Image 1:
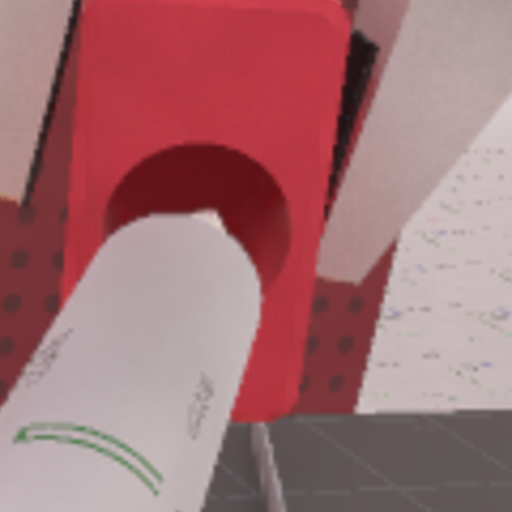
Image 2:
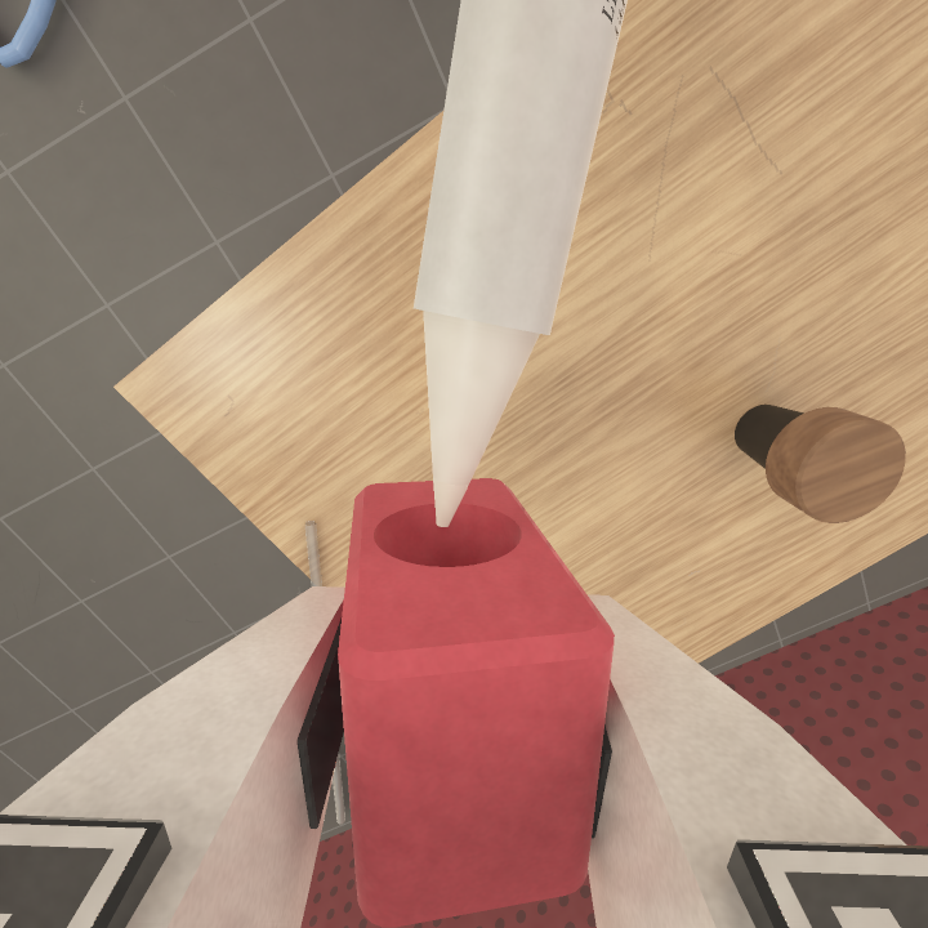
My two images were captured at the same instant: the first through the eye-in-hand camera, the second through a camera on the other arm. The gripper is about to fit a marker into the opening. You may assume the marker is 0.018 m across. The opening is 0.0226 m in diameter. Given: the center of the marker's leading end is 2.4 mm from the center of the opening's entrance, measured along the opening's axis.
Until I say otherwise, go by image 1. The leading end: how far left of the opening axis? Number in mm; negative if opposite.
-1.9

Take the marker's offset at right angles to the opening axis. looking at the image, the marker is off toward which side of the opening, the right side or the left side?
the right side

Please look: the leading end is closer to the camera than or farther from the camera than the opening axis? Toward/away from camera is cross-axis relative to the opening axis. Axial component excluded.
Closer

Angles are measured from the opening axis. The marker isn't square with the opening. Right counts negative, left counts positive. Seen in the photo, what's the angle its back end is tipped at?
10°

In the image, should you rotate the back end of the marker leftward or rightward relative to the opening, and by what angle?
Rightward, 10°

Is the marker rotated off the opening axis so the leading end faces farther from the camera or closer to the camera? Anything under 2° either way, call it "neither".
Farther

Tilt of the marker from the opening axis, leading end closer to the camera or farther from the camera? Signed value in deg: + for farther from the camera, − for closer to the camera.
3

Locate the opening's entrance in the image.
(195, 234)

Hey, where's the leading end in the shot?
(209, 217)

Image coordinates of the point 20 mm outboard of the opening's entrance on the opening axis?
(203, 293)

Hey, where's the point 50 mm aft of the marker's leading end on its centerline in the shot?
(137, 374)

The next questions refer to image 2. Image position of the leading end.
(442, 524)

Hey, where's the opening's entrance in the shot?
(447, 530)

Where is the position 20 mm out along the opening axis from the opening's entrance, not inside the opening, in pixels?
(447, 402)

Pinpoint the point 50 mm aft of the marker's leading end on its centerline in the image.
(516, 142)

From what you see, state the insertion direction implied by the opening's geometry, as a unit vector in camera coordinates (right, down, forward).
[-0.01, 0.95, 0.30]

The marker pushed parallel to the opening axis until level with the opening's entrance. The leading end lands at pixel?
(442, 539)

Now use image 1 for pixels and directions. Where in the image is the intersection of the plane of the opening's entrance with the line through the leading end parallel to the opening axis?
(208, 210)

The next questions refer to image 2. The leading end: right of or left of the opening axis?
Left
